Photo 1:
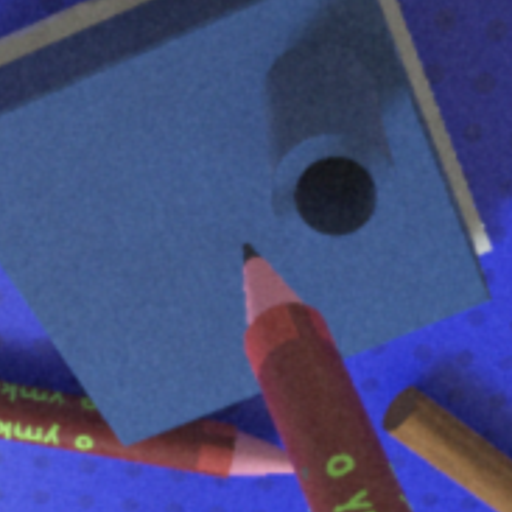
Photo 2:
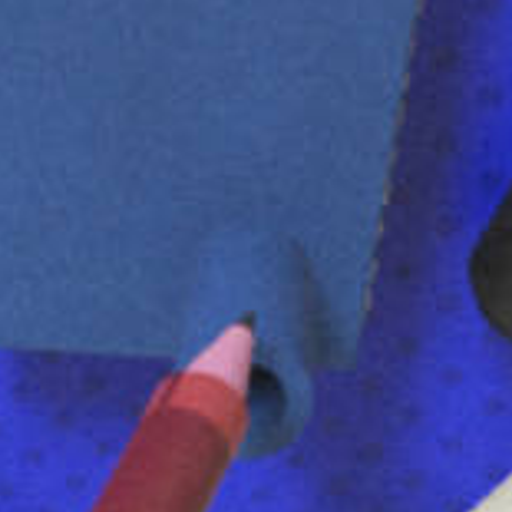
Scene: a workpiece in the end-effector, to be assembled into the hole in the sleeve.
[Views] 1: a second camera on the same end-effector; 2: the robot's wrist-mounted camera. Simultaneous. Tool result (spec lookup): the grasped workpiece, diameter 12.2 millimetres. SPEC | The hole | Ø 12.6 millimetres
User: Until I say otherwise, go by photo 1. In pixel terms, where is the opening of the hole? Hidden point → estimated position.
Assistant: (335, 197)
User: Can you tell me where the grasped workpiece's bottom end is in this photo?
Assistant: (246, 246)
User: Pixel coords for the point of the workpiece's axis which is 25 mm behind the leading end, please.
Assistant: (292, 353)
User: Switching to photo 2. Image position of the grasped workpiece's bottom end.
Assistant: (251, 314)
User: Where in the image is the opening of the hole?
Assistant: (240, 402)
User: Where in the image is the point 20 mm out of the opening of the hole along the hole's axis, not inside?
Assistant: (235, 480)
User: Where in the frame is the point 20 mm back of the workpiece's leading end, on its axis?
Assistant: (204, 404)
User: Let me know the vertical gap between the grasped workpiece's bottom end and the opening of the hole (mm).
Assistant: 3.4 mm
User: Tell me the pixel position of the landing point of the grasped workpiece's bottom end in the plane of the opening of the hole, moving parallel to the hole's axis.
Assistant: (251, 302)
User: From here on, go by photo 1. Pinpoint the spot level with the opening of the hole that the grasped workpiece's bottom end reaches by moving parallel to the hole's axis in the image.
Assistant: (245, 235)
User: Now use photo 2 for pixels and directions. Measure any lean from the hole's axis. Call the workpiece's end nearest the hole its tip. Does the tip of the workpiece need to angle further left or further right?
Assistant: Further left
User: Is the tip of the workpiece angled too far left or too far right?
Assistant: Too far right
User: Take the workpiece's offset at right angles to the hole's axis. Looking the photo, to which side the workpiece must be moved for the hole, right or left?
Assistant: Left
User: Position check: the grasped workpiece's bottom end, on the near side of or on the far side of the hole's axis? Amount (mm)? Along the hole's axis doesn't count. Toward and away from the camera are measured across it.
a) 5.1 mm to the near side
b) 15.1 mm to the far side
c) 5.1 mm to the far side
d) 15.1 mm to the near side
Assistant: d
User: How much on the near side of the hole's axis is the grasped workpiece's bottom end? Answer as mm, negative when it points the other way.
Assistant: 15.1
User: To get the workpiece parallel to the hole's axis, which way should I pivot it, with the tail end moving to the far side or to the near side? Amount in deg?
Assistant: Near side, 7°
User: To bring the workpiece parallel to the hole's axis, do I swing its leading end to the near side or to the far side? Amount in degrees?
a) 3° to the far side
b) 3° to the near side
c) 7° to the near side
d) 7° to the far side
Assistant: d
